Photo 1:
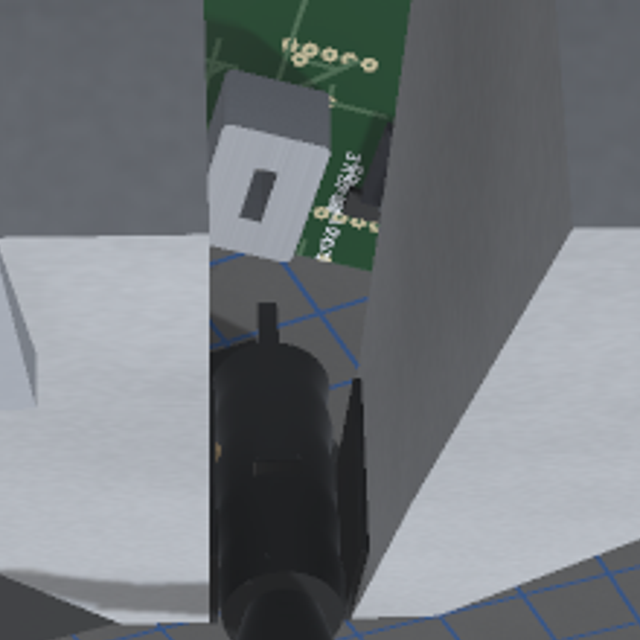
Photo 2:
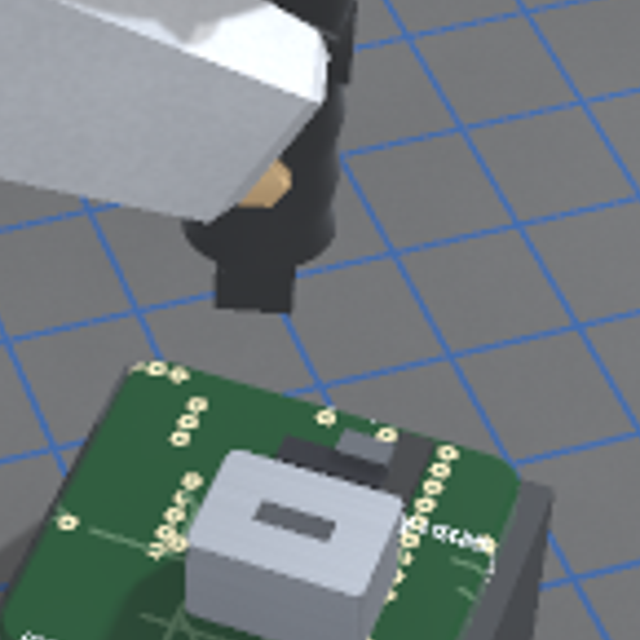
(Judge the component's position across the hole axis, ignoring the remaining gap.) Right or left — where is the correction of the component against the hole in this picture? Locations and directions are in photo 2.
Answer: Right

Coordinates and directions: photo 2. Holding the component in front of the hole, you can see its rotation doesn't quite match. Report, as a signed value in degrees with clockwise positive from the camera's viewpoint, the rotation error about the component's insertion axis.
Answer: -15.0 degrees

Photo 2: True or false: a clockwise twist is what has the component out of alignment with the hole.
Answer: False

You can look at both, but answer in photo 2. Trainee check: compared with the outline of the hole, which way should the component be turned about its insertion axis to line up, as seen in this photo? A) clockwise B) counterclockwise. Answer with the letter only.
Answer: A

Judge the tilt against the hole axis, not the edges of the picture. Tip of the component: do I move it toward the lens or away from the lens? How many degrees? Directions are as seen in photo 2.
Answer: Away from the lens, 3.2°

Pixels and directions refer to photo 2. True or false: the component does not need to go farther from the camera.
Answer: True

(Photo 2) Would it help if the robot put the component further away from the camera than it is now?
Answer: No

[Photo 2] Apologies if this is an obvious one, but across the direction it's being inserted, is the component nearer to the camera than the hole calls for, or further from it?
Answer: further
